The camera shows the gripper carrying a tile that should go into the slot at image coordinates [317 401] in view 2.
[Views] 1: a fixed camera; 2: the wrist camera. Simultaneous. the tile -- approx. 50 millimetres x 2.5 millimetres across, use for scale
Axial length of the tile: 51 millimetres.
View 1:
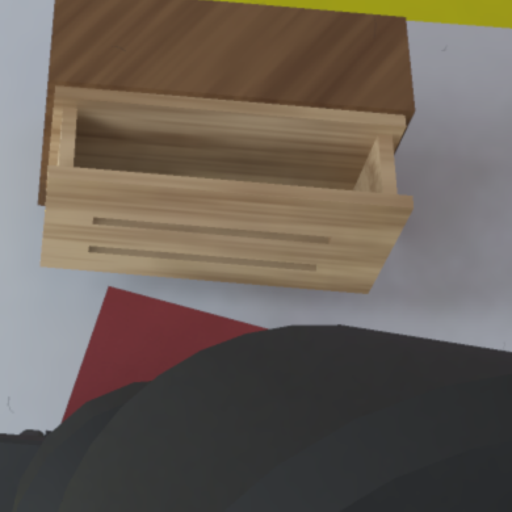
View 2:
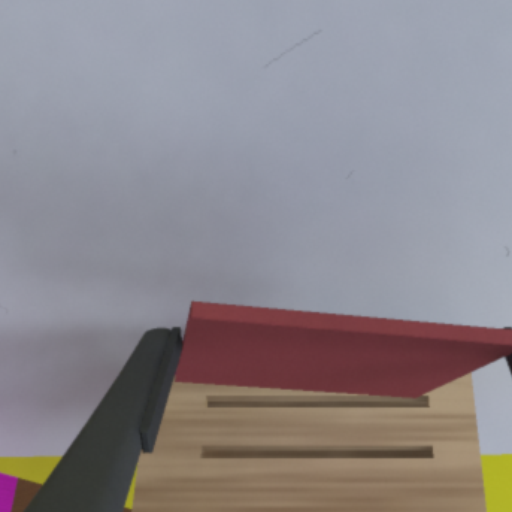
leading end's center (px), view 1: [222, 320]
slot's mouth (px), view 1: [203, 258]
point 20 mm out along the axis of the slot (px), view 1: [203, 340]
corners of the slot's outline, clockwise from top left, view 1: [89, 245], [319, 264], [316, 271], [88, 252]
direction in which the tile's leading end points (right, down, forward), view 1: [0.26, -0.63, 0.73]
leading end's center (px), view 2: [299, 384]
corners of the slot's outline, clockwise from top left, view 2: [206, 395], [428, 395], [429, 407], [205, 407]
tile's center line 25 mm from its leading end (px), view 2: [326, 360]
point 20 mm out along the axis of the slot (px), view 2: [316, 361]
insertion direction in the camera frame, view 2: [0.00, 0.52, 0.85]
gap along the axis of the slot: 16.6 mm
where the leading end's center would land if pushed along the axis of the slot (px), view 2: [301, 416]
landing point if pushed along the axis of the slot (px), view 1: [222, 251]

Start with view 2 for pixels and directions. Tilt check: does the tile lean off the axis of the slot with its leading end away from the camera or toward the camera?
away

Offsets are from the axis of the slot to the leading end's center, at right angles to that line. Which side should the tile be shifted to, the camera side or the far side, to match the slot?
The far side, 3.5 mm.

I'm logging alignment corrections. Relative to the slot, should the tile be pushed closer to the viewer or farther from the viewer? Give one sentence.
It should be pushed farther from the viewer.

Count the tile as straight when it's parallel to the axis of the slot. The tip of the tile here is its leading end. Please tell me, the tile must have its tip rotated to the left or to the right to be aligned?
To the right.
